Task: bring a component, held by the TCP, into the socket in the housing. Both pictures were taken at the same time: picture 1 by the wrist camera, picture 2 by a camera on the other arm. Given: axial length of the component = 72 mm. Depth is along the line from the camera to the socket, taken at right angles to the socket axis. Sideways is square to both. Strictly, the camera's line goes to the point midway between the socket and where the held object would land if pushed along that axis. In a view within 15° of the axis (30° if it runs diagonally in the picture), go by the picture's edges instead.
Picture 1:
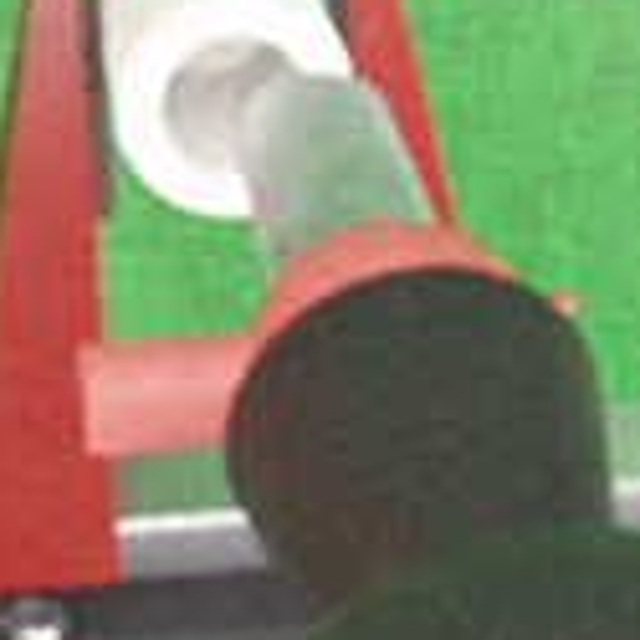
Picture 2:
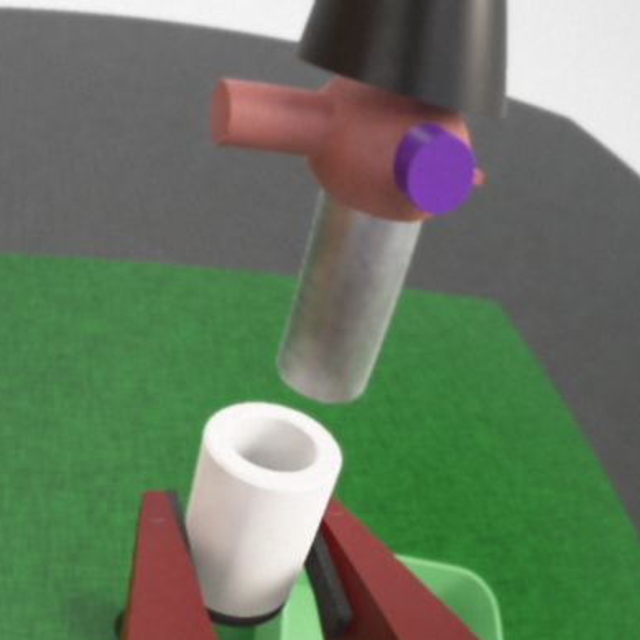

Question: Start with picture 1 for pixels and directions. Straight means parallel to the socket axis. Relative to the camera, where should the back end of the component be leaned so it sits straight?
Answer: Toward the camera
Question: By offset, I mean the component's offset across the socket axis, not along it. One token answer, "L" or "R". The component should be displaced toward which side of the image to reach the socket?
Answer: L
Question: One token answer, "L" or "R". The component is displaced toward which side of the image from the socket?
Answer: R
